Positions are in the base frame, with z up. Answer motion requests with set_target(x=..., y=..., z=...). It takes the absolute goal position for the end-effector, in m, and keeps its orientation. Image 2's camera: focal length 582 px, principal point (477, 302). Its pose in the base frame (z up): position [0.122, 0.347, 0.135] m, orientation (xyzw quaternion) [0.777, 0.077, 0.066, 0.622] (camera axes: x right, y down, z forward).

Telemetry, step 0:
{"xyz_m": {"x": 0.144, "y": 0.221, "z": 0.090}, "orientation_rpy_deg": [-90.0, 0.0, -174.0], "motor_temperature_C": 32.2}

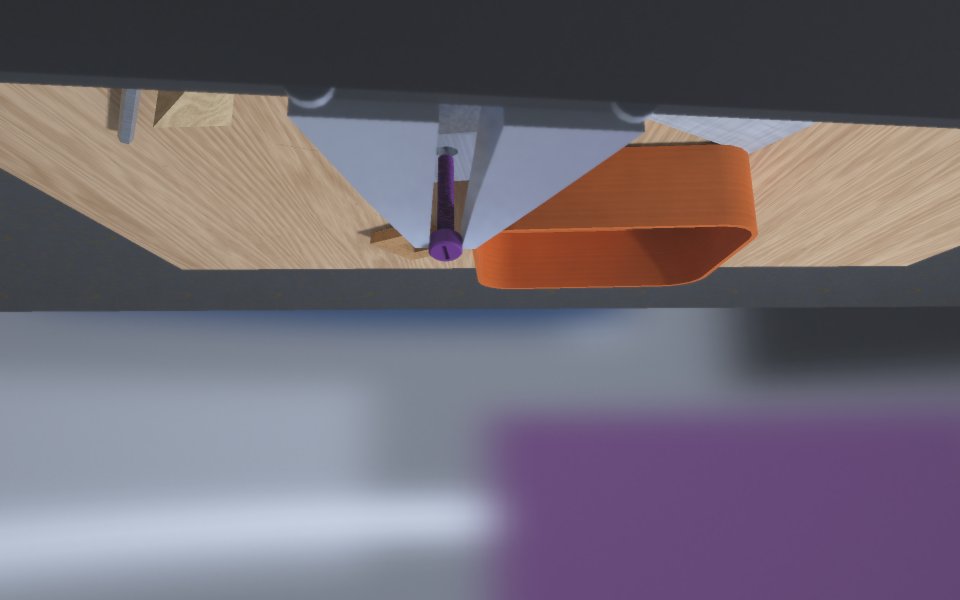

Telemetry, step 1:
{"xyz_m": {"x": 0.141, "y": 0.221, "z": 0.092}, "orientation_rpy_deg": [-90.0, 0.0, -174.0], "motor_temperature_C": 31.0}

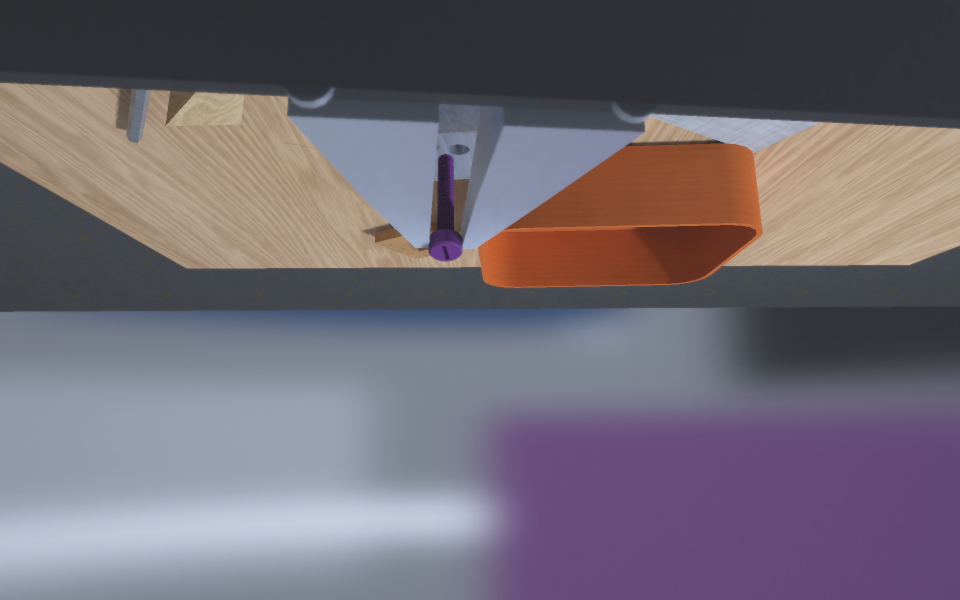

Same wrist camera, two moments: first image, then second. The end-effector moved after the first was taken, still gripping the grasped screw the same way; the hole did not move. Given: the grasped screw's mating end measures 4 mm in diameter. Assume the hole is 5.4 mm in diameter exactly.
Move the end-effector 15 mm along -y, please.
set_target(x=0.141, y=0.206, z=0.092)
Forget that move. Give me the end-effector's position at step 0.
{"x": 0.144, "y": 0.221, "z": 0.090}
